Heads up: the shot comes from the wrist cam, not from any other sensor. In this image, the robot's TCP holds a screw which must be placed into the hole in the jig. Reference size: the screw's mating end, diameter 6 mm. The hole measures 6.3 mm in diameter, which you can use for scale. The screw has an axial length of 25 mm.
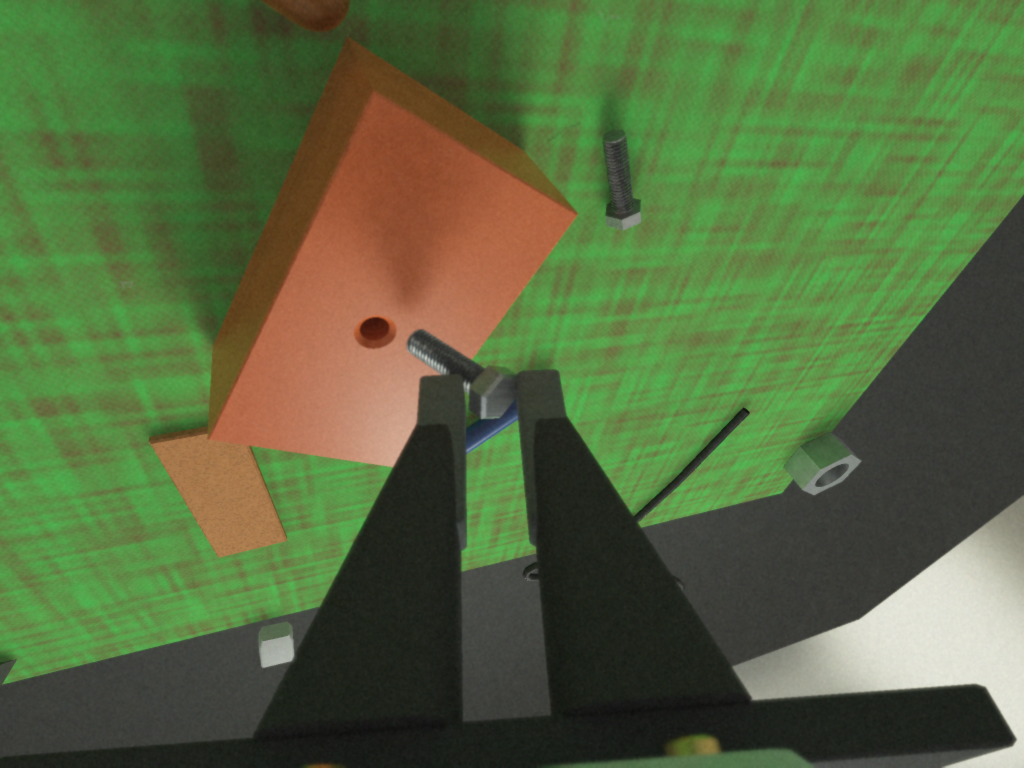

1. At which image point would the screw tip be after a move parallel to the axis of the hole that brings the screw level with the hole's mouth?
(411, 324)
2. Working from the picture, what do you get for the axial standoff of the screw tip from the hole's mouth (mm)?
5.8 mm
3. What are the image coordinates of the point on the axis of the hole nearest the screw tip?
(380, 349)
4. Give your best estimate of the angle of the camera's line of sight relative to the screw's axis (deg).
48°
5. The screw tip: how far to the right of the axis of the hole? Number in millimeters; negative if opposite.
7.7
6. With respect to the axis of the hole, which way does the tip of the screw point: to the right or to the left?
Left
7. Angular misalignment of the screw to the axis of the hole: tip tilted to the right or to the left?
Left
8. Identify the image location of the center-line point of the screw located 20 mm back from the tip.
(483, 385)
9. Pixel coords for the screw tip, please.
(416, 341)
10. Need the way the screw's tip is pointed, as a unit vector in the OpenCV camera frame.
[-0.72, -0.46, 0.51]
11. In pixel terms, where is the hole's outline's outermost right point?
(390, 328)
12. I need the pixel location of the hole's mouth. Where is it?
(375, 332)
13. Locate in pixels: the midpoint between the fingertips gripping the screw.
(490, 389)
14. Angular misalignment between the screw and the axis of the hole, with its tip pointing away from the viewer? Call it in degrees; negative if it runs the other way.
1
